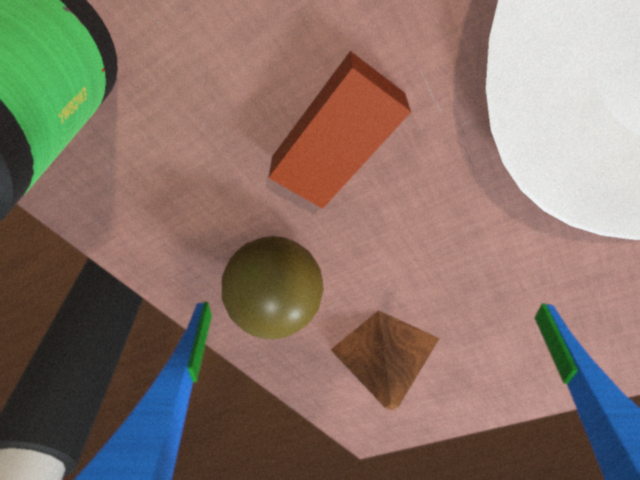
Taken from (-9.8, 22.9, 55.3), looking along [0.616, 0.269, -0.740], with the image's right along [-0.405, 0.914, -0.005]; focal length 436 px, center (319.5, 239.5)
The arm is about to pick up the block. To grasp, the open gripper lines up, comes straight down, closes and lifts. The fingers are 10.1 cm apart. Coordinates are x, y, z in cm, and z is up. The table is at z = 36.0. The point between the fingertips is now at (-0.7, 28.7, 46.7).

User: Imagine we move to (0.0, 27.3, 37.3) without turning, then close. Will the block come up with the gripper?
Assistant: Yes.

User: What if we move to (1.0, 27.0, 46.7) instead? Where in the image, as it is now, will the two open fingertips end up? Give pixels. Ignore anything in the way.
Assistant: (146, 325) and (457, 327)
